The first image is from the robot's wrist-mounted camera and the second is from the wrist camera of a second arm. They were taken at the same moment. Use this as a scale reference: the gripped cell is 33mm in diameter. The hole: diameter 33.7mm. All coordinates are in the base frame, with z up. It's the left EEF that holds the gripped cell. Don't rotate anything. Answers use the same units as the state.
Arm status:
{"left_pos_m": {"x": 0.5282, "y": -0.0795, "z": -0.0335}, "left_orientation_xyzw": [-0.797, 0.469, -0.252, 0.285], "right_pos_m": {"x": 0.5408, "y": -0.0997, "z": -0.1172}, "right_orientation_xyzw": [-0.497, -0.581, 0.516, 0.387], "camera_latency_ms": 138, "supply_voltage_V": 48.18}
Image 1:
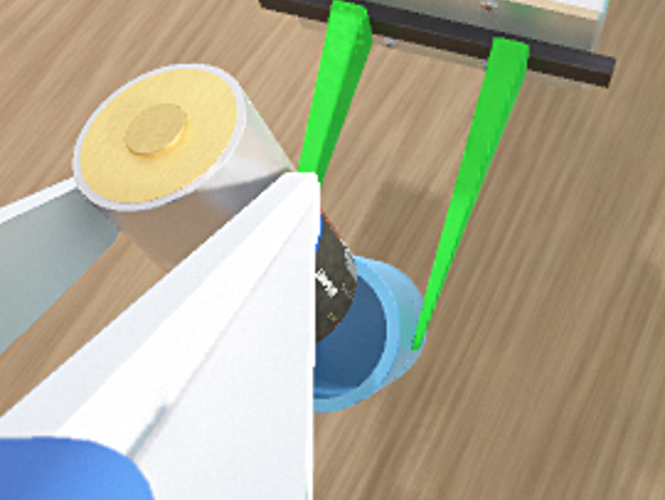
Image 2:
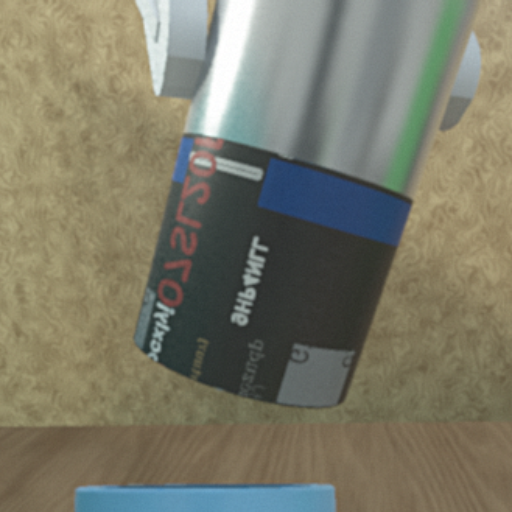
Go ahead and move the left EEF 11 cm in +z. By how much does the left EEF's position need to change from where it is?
{"x": 0.0000, "y": 0.0000, "z": 0.1100}
